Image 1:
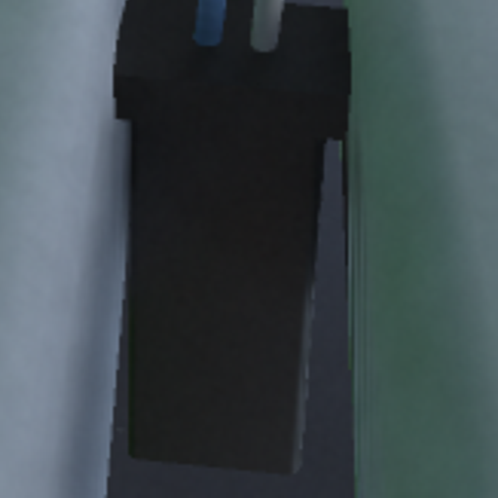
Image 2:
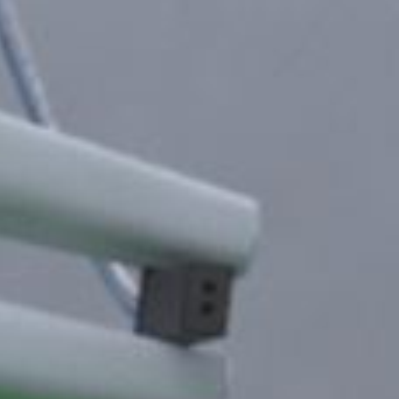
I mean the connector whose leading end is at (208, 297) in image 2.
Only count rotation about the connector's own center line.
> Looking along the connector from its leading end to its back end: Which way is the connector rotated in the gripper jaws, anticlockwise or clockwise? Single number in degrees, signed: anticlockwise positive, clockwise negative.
+5.0
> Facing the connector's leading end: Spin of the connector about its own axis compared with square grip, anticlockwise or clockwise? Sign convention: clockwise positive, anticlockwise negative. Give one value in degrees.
-5.0
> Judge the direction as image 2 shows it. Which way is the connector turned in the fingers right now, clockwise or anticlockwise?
anticlockwise
